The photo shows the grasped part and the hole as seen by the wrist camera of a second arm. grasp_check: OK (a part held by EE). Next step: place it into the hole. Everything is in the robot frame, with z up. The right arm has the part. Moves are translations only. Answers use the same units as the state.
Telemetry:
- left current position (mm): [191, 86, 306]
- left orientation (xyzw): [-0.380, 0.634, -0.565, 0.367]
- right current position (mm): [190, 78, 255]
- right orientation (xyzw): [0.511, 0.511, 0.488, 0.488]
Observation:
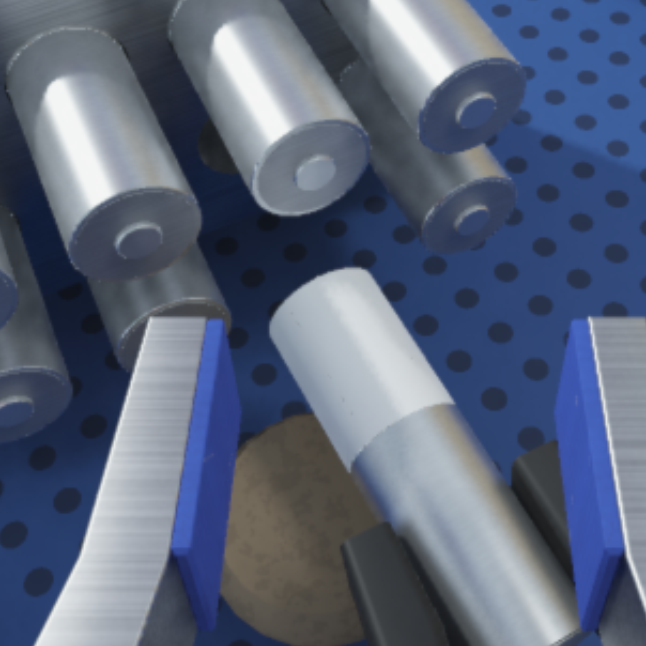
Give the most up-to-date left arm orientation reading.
[-0.380, 0.634, -0.565, 0.367]
